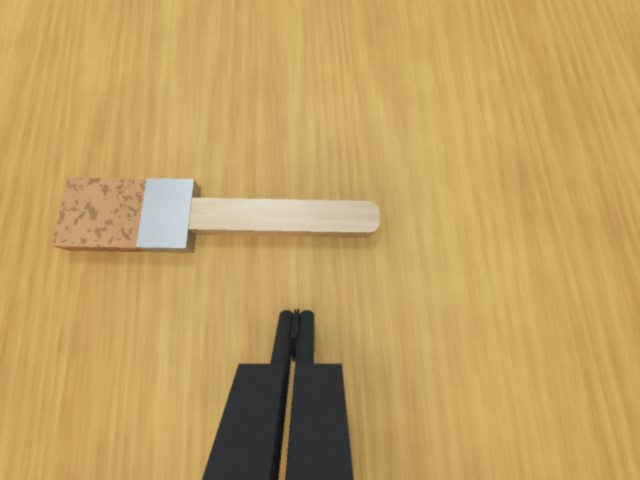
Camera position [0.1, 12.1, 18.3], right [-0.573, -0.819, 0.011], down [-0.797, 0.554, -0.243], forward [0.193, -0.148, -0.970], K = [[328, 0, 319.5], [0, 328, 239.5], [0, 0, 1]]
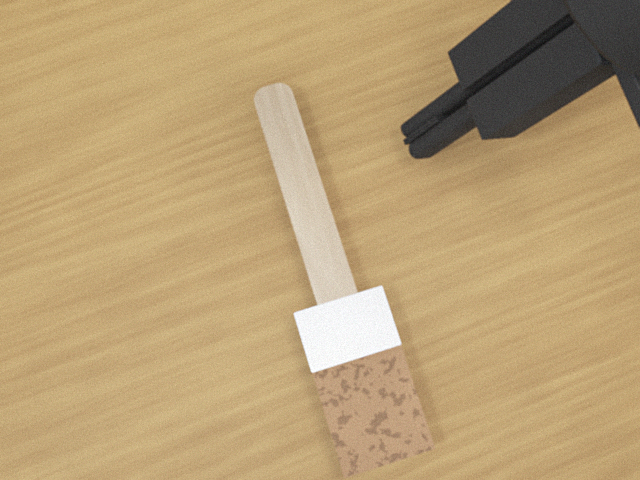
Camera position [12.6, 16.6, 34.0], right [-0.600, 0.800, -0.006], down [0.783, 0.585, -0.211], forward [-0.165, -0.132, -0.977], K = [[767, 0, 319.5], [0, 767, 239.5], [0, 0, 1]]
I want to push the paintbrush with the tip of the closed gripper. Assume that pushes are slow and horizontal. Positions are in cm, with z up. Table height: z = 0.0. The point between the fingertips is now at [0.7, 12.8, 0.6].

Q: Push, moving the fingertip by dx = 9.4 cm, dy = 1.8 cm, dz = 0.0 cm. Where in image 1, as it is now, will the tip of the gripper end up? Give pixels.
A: [178, 201]

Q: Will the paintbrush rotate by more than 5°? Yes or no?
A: No

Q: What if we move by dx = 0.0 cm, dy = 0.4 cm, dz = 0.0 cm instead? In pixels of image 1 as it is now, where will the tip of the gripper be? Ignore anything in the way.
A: [291, 324]

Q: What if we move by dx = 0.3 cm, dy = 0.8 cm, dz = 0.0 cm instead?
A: [280, 324]

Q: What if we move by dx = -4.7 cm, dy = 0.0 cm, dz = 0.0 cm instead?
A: [350, 400]
